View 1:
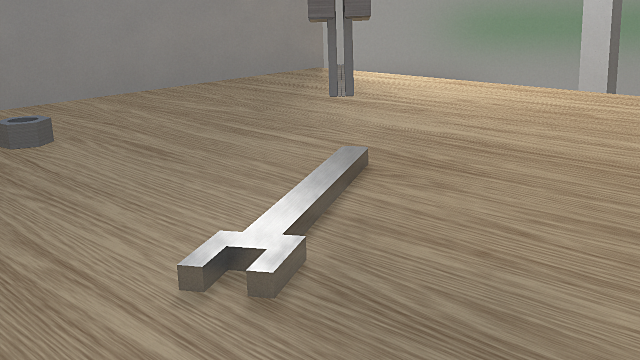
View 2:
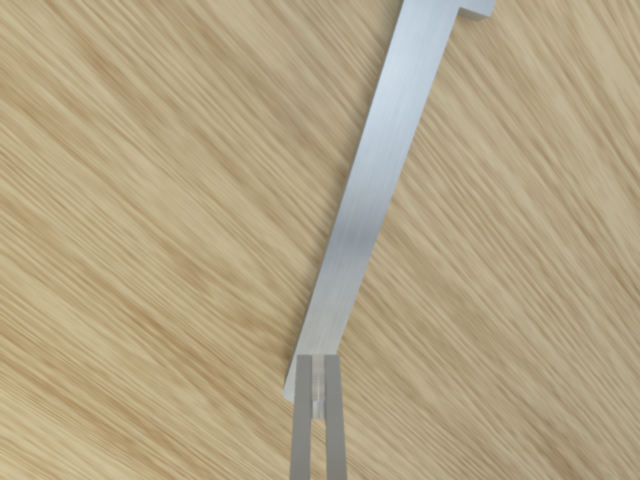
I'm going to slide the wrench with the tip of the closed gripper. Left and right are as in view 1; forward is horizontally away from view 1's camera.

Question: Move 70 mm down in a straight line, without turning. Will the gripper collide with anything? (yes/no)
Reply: yes
